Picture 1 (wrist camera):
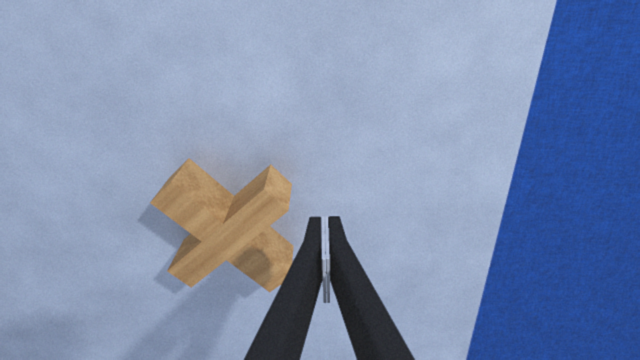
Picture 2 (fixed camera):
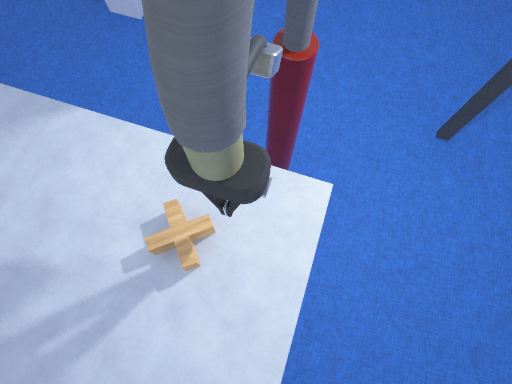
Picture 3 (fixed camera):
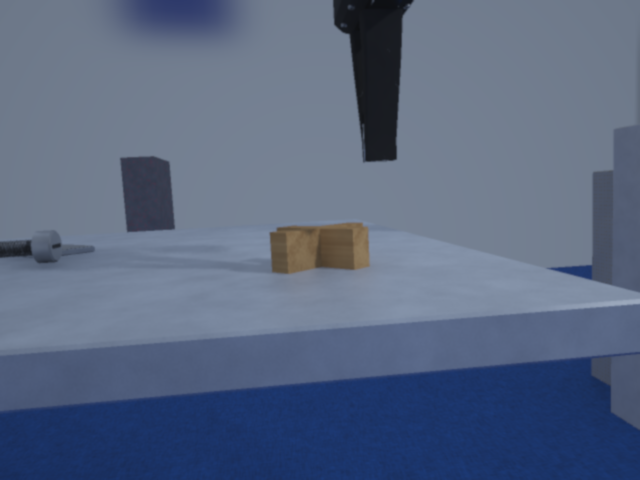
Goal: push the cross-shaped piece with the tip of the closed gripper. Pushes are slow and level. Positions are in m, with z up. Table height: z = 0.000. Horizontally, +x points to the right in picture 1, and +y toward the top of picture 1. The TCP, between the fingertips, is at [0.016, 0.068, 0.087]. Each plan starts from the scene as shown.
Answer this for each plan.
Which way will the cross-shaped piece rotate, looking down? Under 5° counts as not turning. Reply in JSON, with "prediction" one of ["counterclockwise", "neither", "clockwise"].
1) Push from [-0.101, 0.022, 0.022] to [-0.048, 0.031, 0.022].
{"prediction": "clockwise"}
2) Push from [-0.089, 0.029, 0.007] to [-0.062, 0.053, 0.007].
{"prediction": "clockwise"}
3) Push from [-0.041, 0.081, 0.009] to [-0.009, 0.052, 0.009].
{"prediction": "clockwise"}
